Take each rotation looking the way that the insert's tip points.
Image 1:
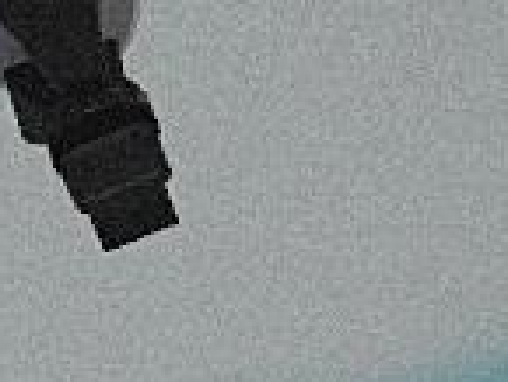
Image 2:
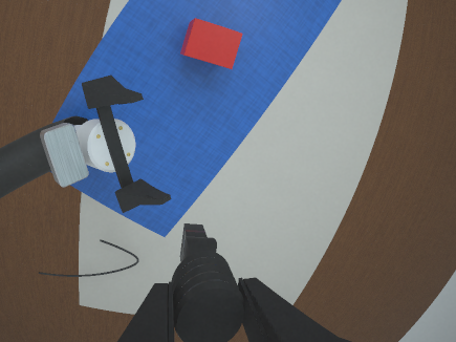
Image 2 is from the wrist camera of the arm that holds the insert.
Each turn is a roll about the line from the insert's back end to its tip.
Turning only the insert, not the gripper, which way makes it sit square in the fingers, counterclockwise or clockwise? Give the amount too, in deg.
7 deg counterclockwise
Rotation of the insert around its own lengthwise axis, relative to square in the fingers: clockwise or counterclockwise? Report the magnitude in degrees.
7 deg clockwise
